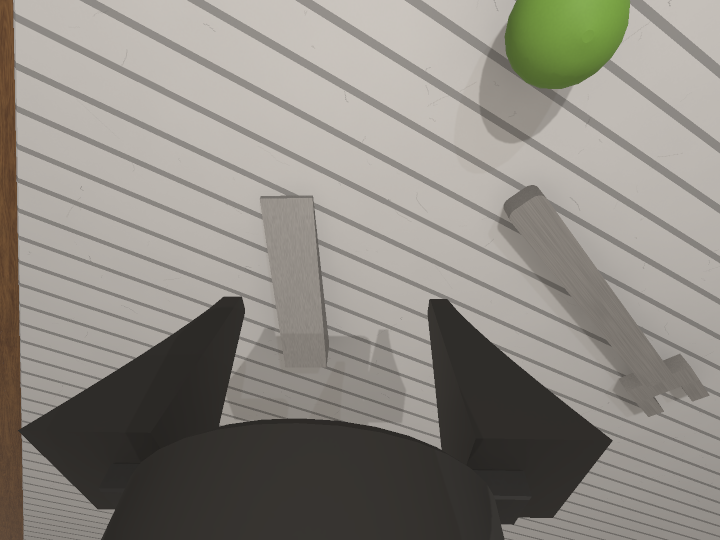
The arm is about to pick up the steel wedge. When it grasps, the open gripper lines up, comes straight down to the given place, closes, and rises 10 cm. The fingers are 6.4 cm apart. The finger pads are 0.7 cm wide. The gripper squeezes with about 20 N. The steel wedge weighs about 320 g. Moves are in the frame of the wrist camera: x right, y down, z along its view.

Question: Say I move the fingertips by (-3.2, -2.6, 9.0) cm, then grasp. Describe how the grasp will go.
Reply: It's held firmly, and lifts cleanly.

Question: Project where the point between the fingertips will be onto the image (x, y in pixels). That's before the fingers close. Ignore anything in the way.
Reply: (290, 245)

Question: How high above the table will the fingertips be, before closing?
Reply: 0.3 cm

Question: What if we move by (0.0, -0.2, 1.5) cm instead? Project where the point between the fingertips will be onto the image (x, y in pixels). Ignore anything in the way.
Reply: (338, 295)

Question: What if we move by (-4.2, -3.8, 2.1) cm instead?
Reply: (234, 203)
